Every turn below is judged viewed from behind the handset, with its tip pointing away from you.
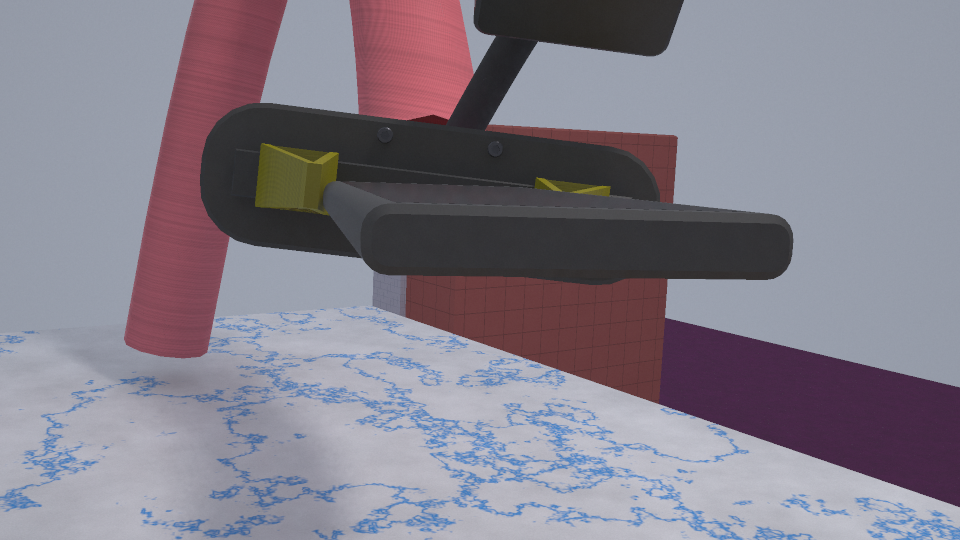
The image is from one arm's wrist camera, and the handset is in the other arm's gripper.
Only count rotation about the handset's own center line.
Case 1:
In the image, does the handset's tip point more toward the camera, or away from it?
Toward

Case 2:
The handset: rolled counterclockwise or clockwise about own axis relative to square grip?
Clockwise

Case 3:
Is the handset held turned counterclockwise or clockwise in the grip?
Clockwise
